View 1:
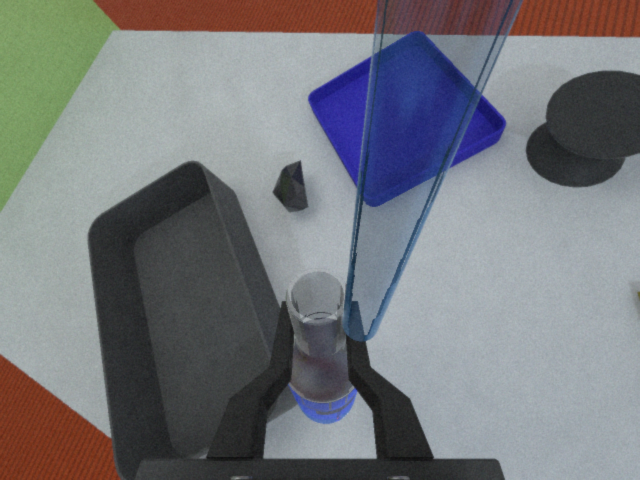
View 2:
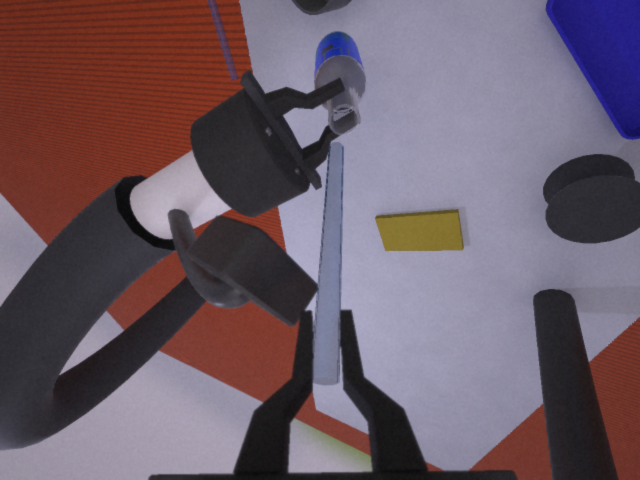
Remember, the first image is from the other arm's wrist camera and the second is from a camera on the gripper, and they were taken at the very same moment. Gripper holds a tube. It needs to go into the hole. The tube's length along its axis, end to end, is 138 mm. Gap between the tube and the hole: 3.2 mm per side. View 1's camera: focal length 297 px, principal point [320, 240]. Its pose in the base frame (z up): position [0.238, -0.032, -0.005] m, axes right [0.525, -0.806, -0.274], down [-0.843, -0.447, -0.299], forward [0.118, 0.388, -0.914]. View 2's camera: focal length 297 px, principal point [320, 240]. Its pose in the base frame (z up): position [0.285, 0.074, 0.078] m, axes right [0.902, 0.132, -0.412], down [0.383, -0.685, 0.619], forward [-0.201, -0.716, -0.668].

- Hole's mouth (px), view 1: [317, 294]
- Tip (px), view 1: [360, 323]
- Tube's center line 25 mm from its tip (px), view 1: [371, 281]
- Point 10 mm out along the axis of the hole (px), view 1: [315, 277]
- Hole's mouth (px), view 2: [344, 120]
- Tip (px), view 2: [336, 148]
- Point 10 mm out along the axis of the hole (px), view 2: [345, 128]
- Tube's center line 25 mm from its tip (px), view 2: [335, 172]
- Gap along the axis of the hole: 5 mm
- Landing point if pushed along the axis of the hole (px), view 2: [336, 145]
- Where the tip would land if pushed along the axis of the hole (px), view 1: [359, 329]
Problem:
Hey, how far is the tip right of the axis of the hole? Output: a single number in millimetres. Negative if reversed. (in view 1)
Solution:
12
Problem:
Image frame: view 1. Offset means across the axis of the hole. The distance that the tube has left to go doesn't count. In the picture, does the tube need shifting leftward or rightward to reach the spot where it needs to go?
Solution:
It needs shifting leftward.
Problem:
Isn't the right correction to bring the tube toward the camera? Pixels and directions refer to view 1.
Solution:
No
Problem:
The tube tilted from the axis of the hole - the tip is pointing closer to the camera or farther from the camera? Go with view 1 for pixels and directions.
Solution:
Farther
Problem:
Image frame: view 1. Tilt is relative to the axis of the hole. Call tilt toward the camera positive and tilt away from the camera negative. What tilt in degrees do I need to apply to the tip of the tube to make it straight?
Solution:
+4.1°
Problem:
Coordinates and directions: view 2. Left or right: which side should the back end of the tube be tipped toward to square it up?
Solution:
Right
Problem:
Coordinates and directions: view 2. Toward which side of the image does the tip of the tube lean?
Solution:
Right
